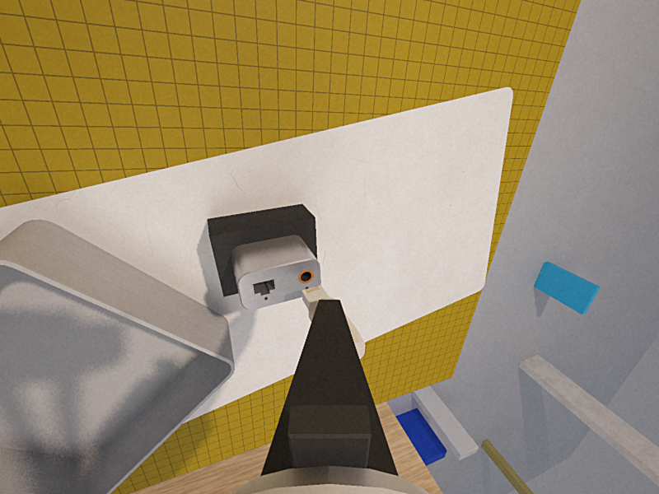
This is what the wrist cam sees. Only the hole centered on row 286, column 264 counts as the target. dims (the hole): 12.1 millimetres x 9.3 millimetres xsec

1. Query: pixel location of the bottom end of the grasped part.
(311, 292)
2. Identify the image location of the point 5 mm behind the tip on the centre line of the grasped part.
(314, 297)
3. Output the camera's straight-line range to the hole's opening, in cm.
18.0 cm
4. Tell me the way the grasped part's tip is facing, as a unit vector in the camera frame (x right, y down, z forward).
[-0.41, -0.44, 0.80]
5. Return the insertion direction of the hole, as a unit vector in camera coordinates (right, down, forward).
[-0.37, -0.44, 0.82]
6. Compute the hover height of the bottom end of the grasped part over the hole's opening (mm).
15.3 mm
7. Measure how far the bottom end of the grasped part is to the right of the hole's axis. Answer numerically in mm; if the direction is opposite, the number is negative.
22.8
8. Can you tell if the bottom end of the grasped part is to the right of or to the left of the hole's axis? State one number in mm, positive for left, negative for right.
-22.8
